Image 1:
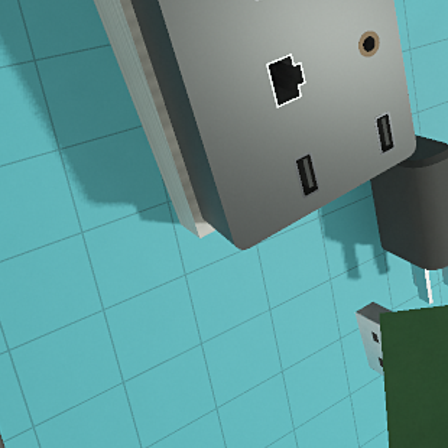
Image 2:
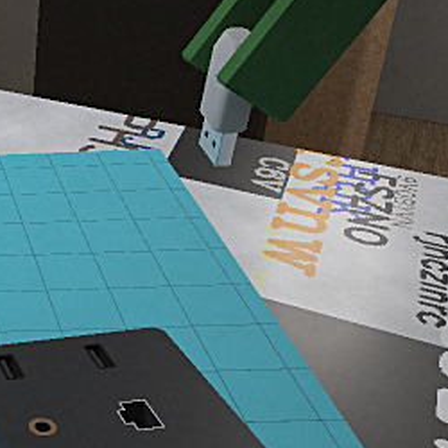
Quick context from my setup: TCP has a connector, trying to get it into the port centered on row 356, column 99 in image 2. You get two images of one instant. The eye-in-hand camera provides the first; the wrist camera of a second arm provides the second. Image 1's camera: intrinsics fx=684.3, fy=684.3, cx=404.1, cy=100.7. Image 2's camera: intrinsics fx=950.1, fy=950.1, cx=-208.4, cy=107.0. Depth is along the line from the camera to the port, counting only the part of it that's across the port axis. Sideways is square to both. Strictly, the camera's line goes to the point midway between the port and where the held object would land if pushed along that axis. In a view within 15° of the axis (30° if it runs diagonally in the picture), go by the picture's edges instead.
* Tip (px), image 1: [371, 334]
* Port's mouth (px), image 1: [307, 175]
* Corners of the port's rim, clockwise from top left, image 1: [295, 160], [309, 153], [318, 189], [304, 196]
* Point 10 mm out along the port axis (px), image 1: [326, 186]
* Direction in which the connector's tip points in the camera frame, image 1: [-0.60, -0.04, 0.80]
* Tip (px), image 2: [214, 154]
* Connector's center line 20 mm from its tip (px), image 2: [227, 96]
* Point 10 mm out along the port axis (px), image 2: [100, 329]
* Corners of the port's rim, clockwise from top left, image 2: [84, 346], [98, 344], [114, 366], [99, 367]
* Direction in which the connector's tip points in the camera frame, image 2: [0.04, 0.85, 0.52]
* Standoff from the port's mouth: 69 mm
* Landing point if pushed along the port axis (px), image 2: [197, 355]
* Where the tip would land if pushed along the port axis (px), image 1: [209, 205]

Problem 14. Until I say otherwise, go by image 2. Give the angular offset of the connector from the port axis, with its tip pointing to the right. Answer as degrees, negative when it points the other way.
-6.0

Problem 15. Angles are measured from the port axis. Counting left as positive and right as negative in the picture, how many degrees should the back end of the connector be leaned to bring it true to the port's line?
6.0°

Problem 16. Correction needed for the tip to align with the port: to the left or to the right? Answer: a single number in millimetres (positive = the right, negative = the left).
-29

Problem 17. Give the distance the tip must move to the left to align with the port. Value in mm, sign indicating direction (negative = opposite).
29

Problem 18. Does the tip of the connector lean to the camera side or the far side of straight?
It leans to the far side, by 11.1°.

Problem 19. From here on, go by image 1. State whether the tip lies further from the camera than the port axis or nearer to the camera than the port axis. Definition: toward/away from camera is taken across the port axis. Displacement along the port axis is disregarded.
Nearer

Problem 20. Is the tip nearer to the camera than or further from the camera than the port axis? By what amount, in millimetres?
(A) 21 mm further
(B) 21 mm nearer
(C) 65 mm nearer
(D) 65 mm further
B
